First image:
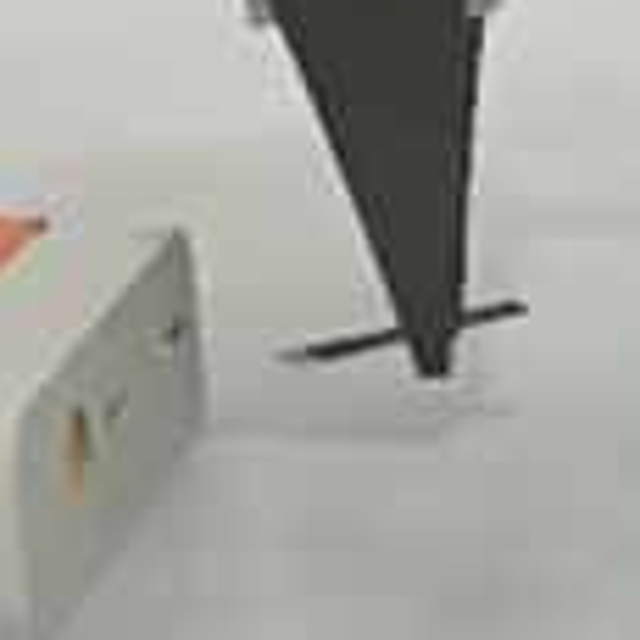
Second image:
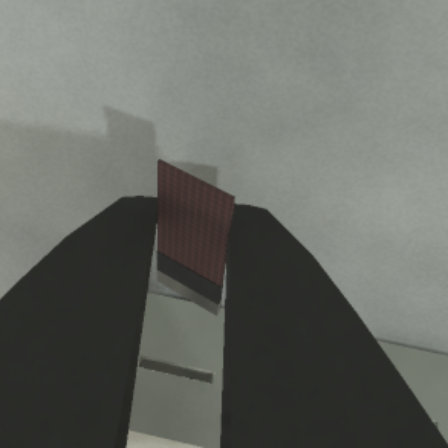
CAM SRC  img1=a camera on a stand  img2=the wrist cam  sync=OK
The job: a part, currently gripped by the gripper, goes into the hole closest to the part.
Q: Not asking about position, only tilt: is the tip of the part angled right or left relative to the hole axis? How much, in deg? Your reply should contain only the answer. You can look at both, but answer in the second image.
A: Right, 2°
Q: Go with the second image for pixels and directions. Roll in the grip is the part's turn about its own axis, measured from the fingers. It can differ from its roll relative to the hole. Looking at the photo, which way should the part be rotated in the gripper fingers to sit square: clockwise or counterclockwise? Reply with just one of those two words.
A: counterclockwise
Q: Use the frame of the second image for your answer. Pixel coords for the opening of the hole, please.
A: (176,369)
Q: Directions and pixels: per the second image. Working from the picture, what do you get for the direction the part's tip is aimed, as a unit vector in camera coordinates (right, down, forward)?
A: [-0.06, 0.74, 0.67]
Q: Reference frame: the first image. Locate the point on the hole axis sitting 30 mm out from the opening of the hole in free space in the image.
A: (386,323)
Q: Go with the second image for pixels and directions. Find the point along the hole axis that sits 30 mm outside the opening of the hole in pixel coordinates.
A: (188,261)
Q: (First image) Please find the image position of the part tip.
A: (286,361)
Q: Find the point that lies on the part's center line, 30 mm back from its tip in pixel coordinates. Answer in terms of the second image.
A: (194,196)
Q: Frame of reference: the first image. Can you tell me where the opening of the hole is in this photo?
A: (174,334)
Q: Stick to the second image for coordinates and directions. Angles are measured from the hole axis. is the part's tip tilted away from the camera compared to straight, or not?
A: yes
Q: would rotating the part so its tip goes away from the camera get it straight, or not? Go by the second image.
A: no
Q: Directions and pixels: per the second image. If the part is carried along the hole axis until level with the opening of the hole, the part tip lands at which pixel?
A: (181,348)
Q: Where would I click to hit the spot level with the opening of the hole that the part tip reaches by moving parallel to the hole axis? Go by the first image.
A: (177,367)
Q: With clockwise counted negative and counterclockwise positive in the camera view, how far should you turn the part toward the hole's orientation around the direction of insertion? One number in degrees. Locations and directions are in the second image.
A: +20°
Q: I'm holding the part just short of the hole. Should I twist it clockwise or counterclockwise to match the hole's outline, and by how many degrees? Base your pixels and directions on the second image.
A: Counterclockwise, 20 degrees.
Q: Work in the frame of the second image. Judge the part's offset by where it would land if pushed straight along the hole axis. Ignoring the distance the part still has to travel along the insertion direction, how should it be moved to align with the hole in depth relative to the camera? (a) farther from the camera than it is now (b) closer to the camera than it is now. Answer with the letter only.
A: b
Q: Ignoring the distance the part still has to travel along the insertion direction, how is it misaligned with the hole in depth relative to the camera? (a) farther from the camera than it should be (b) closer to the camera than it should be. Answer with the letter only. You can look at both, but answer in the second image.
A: a
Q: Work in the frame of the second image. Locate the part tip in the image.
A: (187,296)
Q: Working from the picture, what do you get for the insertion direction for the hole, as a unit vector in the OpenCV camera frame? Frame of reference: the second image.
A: [-0.10, 0.84, 0.53]
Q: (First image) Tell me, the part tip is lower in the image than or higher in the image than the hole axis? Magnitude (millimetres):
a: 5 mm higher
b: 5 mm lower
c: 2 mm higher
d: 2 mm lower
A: b
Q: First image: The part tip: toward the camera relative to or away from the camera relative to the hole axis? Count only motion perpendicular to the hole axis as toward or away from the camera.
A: Away
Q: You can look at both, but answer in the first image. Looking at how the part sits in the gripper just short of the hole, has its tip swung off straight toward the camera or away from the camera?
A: Its tip has swung 2° away from the camera.
